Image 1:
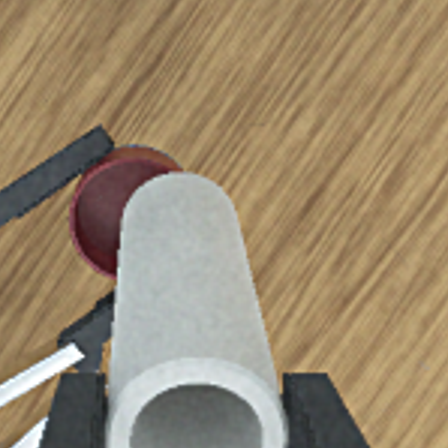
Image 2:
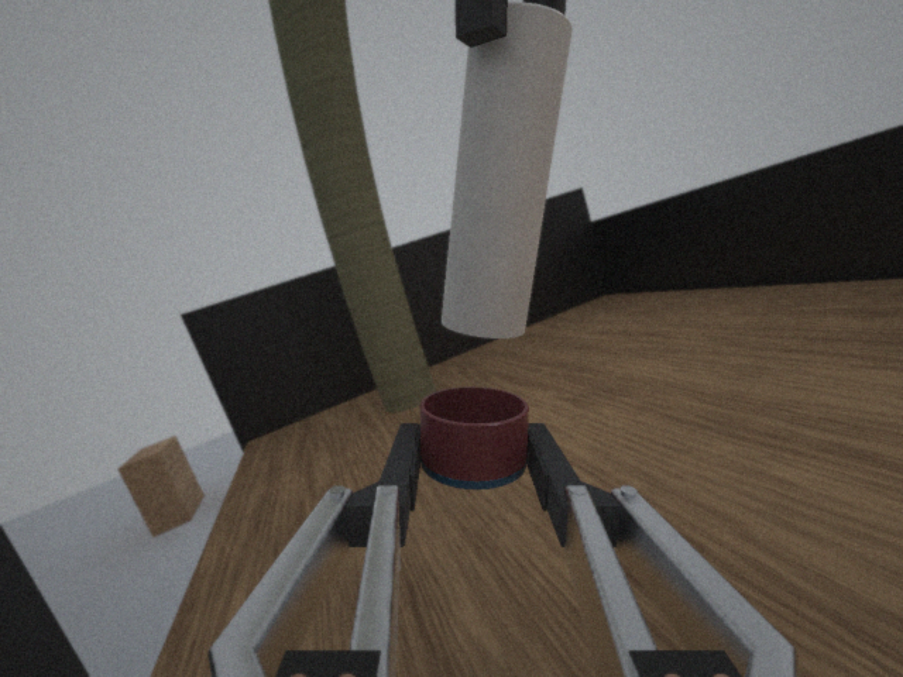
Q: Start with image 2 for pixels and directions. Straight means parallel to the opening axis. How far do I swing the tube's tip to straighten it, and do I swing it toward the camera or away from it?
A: 4°, toward the camera

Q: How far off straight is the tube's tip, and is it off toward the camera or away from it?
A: 4°, away from the camera

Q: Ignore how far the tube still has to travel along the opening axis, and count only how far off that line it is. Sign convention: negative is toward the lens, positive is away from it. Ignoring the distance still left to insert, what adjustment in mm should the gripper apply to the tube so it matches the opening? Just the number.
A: -15.1

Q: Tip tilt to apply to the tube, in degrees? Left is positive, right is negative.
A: -6°

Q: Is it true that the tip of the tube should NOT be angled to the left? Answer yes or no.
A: yes

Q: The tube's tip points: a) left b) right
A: a

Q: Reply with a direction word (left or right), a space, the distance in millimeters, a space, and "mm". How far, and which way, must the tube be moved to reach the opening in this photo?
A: left 3.2 mm
